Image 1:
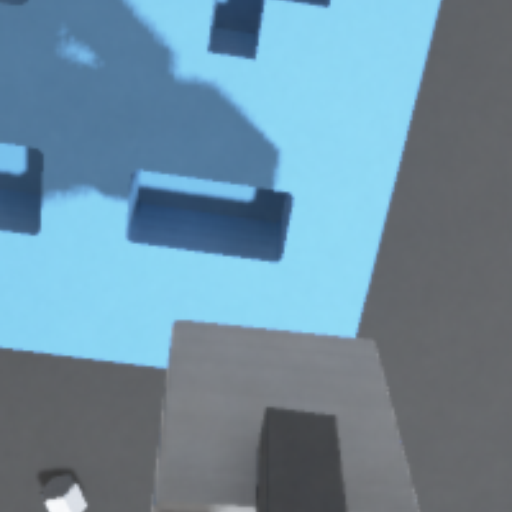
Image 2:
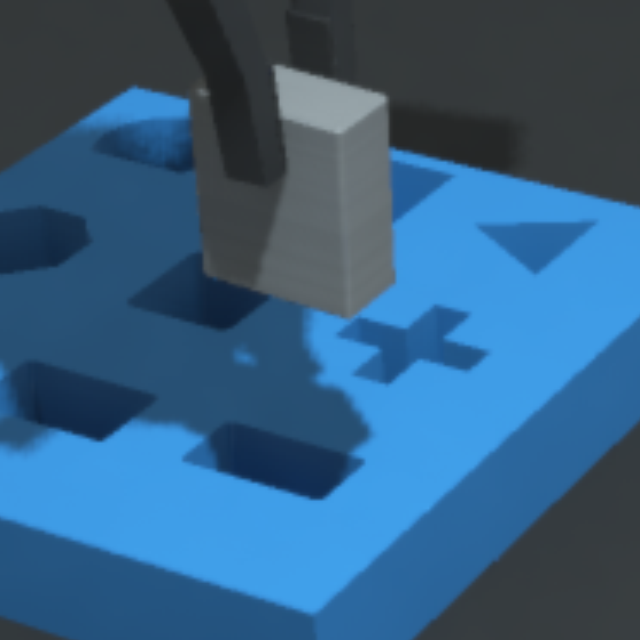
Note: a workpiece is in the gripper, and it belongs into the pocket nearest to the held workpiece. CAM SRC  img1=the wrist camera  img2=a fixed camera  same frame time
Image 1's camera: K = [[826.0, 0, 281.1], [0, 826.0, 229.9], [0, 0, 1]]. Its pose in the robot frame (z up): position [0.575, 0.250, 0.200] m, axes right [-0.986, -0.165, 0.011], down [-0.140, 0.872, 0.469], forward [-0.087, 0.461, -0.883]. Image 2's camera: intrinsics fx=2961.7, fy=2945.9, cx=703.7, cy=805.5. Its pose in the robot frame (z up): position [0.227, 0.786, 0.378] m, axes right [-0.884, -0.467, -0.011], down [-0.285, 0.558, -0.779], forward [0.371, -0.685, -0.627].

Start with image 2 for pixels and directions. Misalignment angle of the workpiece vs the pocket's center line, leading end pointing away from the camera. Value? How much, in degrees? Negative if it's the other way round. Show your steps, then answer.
If it were straight, the workpiece would be seen about 62° from end-on
It's seen about 60° from end-on
Its back end leans 62 - 60 = 2° towards the camera, so its leading end points away from the camera
Answer: 2
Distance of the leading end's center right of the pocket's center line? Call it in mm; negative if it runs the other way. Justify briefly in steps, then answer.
Leading end at (299, 280), pocket at (273, 460)
Gap along the axis ≈ 49.9 mm
Pushed straight in, it lands at (322, 482)
Its miss has a component of 45.8 px right
Scale that way ≈ 4.59 px/mm
Offset = 45.8 / 4.59 = 10.0 mm
Answer: 10.0
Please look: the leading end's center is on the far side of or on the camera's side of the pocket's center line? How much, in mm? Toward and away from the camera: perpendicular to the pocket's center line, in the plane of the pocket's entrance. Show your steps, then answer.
Image 2: leading end at (299, 280), pocket at (273, 460)
Image 1: leading end at (268, 367), pocket at (208, 217)
Let g be the gap along the axis, d the offset away from image 2's camera, and s the offset to the right in image 2
s ≈ 10.0 mm
In image 2 it looks 36.5 mm out along the axis: 0.85 g + 0.52 d = 36.5
In image 1 it looks 25.5 mm out along the axis: 0.46 g - 0.7 d - 0.54 s = 25.5
Solving: g = 49.9 mm, d = -11.4 mm
Answer: 11.4 mm to the camera's side
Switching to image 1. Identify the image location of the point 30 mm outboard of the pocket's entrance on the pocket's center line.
(198, 285)
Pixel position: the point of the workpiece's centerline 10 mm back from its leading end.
(271, 403)
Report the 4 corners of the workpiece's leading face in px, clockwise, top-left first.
(177, 320), (371, 340), (353, 411), (167, 393)
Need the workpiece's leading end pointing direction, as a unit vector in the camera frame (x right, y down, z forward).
[-0.06, -0.47, 0.88]
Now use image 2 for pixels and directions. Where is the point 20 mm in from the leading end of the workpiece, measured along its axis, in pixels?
(294, 194)
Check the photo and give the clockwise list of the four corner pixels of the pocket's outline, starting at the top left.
(178, 460), (227, 420), (368, 460), (320, 502)
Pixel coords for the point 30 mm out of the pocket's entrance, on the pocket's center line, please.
(259, 341)
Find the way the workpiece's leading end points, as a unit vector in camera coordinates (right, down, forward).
[-0.03, 0.77, 0.64]
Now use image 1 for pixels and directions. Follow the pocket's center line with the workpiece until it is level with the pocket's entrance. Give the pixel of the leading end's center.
(269, 237)
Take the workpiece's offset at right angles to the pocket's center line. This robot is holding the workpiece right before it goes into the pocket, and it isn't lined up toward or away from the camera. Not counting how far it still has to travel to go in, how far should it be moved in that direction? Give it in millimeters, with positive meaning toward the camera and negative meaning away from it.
+4.0 mm
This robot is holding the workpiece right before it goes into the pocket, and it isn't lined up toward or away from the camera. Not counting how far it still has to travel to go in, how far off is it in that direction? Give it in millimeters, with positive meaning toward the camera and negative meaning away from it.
-4.0 mm
